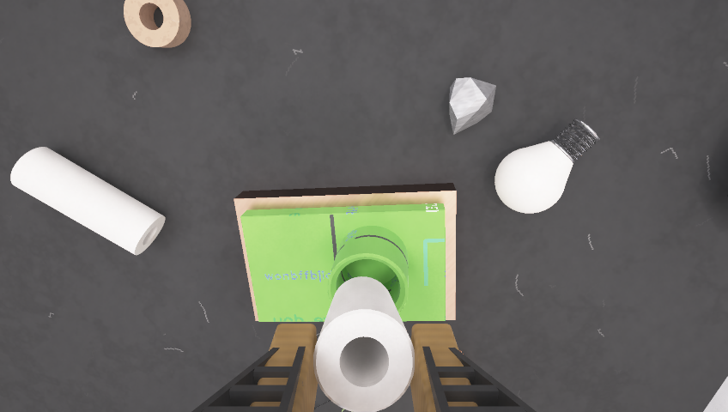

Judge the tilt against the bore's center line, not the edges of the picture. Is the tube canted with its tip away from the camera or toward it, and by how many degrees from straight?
Tip away from the camera, 23°
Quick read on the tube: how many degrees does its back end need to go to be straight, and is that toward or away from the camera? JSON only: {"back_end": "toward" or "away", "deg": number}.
{"back_end": "away", "deg": 23}
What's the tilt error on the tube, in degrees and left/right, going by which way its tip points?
2° left
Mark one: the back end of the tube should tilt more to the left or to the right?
left
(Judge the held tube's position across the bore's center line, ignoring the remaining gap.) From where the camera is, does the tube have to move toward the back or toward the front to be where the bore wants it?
front
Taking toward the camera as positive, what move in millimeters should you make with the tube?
2 mm
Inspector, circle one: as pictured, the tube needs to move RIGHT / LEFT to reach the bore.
Right
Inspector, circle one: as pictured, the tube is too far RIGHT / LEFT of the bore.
Left
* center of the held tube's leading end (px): (362, 307)
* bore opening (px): (367, 290)
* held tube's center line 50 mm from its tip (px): (363, 342)
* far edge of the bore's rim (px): (363, 317)
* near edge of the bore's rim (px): (372, 261)
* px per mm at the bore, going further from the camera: 2.1
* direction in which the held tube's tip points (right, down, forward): [-0.01, 0.05, 1.00]
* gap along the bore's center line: 10 mm
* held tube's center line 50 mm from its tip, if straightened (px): (345, 409)
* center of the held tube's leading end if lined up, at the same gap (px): (365, 303)
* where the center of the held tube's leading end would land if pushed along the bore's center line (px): (364, 293)
